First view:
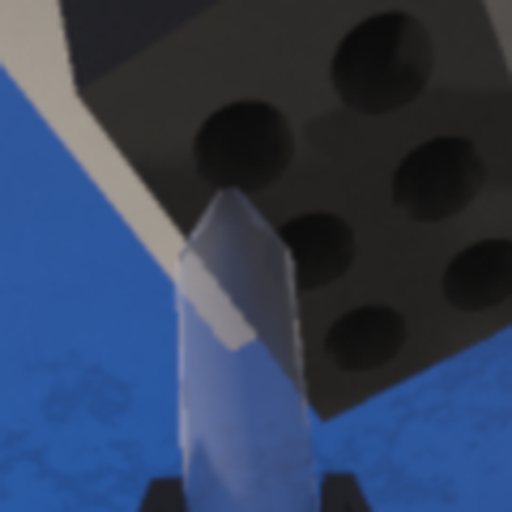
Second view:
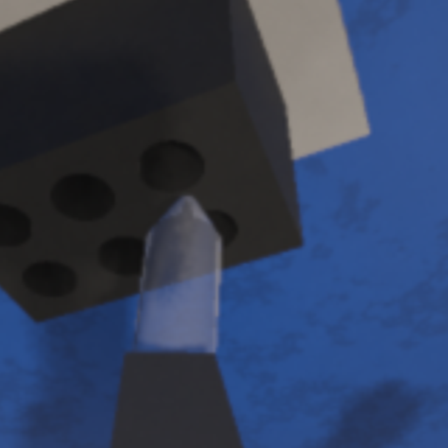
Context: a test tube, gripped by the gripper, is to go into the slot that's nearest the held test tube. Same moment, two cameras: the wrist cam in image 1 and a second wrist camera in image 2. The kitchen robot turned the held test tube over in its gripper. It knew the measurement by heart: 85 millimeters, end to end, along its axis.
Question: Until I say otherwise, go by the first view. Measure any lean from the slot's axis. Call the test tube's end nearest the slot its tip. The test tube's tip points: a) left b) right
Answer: b
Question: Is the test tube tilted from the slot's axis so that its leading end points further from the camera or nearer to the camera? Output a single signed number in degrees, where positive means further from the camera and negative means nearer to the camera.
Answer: -3
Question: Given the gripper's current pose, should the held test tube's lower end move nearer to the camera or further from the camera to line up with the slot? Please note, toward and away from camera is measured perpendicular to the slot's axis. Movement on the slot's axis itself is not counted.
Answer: Further
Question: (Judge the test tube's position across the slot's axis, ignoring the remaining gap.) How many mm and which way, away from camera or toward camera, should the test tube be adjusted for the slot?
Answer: 4.4 mm away from the camera.
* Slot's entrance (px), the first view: (244, 148)
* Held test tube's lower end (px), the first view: (229, 198)
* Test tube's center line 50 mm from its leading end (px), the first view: (248, 469)
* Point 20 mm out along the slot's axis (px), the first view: (269, 223)
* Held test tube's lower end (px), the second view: (187, 203)
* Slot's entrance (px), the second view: (171, 167)
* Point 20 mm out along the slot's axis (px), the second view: (172, 228)
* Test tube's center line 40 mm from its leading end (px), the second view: (176, 329)
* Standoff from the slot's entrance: 0.0171 m
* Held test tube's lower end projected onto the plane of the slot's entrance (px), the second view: (185, 150)
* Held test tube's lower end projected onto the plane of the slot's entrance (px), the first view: (209, 135)
